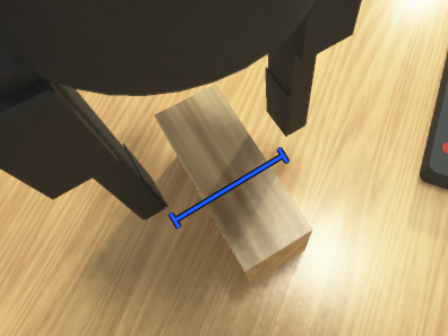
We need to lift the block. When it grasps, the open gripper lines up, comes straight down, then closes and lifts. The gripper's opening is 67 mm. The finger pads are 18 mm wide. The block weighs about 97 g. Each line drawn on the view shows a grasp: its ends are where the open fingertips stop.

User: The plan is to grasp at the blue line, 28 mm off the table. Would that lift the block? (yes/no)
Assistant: yes
